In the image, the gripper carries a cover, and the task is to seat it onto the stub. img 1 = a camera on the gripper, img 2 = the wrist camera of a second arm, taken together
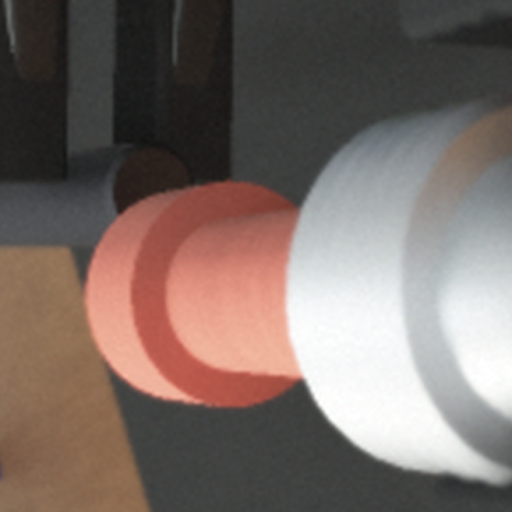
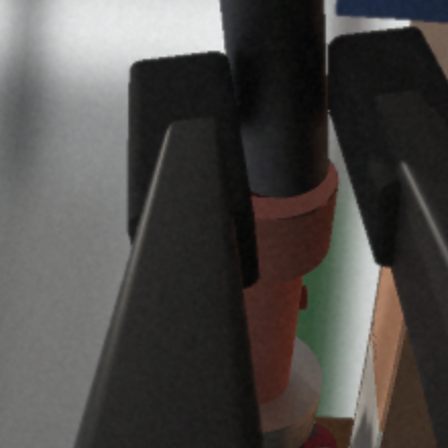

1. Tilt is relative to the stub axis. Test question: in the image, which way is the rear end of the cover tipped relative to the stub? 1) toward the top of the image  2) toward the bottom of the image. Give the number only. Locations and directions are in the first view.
1

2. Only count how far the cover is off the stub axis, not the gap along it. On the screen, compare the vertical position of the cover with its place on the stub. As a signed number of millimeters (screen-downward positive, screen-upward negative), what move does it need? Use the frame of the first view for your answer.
-10.1 mm

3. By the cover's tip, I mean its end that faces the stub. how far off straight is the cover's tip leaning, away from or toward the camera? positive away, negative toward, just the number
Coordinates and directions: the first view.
+7.1°

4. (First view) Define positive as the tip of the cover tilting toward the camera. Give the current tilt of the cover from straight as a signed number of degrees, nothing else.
-7.1

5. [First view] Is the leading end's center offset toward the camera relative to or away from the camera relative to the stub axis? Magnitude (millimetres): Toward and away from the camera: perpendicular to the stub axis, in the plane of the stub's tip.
toward, 1.4 mm

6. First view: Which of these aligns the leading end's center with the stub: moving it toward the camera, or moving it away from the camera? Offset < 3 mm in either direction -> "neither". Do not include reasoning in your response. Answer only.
neither
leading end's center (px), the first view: [183, 295]
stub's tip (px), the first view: [153, 194]
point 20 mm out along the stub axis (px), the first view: [266, 186]
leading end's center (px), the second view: [264, 172]
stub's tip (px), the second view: [283, 172]
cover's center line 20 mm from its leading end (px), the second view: [257, 278]
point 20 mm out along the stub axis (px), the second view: [290, 285]
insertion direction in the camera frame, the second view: [-0.11, -0.87, -0.48]
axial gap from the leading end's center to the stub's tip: 7.9 mm
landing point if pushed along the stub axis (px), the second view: [260, 125]
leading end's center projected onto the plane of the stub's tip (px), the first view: [142, 292]

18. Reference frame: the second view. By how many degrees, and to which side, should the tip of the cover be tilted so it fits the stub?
6.8° to the left

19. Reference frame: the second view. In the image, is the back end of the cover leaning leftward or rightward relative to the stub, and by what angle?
Leftward, 6.8°
